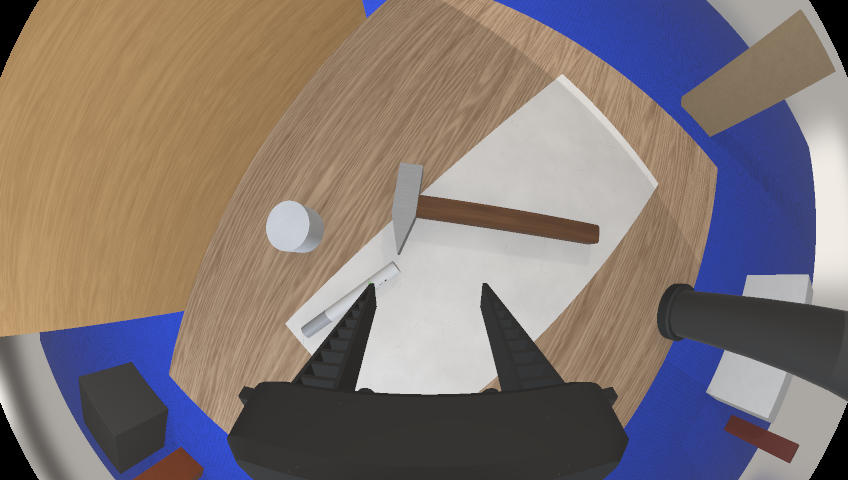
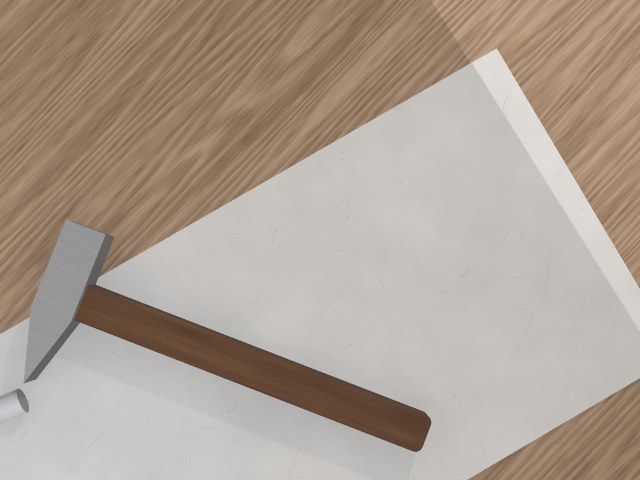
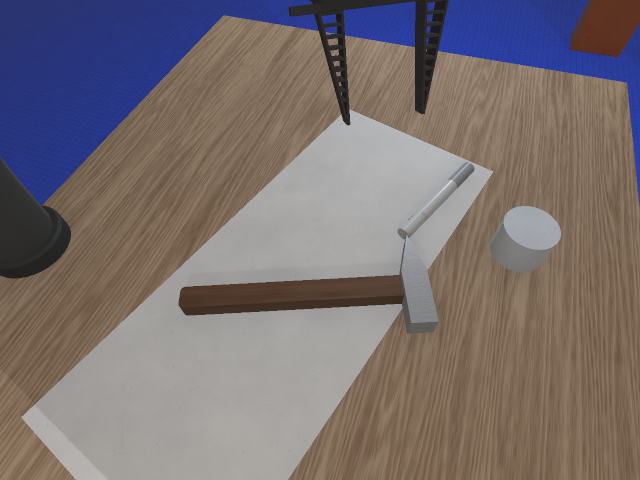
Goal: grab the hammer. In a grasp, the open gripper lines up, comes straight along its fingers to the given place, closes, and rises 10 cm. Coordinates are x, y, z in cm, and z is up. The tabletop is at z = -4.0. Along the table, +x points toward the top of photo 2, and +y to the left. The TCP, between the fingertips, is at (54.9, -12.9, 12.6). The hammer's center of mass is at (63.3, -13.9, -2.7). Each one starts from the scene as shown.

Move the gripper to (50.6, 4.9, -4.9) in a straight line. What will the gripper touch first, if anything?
The table

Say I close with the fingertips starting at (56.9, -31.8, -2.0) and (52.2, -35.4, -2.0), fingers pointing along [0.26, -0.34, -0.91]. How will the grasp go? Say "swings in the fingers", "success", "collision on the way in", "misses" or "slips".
collision on the way in

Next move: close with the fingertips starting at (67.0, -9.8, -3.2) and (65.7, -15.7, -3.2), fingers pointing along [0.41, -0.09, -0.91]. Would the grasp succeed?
Yes.

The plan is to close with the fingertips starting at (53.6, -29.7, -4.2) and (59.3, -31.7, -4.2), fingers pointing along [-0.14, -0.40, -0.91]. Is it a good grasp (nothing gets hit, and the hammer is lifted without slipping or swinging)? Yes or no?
No

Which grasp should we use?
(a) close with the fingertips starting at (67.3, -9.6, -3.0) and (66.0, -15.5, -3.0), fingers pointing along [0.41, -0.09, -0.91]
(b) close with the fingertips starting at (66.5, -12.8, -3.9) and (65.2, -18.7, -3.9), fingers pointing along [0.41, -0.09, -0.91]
(a)

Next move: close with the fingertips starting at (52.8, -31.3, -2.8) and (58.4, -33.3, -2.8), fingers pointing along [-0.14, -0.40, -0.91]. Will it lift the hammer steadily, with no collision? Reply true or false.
false

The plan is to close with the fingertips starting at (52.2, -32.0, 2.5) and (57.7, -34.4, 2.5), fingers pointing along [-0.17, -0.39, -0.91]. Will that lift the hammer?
No.

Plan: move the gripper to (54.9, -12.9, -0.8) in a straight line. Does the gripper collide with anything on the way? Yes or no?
No

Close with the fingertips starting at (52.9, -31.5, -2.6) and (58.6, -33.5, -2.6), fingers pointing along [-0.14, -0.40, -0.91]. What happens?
It swings in the fingers, since they grip too far from its center of mass.

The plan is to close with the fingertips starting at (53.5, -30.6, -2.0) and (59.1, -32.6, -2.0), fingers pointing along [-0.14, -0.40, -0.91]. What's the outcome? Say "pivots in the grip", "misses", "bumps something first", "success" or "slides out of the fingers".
slides out of the fingers

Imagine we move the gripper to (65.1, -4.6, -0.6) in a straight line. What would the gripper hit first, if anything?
The cylinder

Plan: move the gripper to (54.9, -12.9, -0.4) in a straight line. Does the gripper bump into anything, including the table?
No

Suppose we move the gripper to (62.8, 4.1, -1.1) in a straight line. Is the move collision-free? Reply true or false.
false

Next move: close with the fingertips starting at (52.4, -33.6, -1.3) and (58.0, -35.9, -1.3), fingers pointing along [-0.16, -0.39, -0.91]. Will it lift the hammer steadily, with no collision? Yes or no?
No

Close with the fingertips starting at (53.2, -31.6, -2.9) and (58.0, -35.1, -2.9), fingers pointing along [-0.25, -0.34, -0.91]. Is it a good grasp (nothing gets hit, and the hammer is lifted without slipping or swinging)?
No
